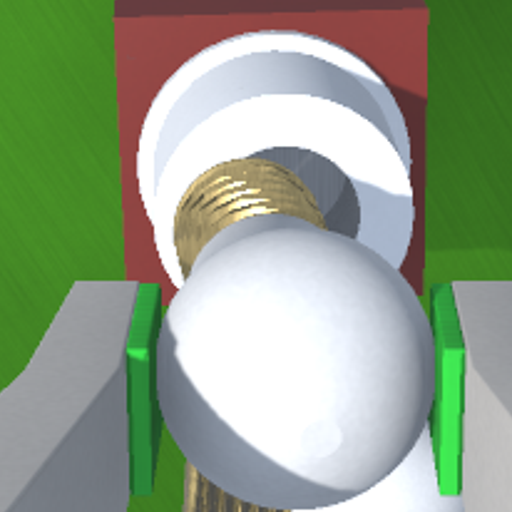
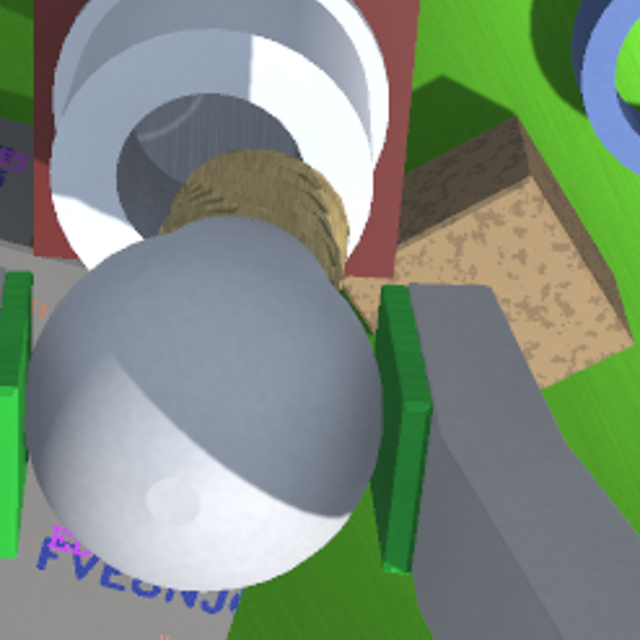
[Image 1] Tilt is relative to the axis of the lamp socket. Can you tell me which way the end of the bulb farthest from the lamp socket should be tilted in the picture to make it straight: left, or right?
Left
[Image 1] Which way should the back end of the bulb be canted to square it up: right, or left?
It should be canted left.
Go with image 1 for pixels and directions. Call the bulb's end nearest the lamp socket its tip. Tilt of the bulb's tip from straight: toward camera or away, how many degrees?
Toward, 3°
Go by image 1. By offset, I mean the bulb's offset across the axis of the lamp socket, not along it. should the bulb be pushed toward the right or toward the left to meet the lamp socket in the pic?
toward the right
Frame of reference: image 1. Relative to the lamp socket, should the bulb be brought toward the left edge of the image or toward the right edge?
It should be brought toward the right edge.
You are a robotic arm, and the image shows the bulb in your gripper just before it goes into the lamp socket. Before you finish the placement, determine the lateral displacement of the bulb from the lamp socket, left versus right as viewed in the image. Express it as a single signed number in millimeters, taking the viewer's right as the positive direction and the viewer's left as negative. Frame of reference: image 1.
-4.6 mm
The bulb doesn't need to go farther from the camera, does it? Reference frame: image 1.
Yes, it does.
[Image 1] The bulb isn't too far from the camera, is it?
No, it isn't.
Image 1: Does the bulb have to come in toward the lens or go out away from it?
out
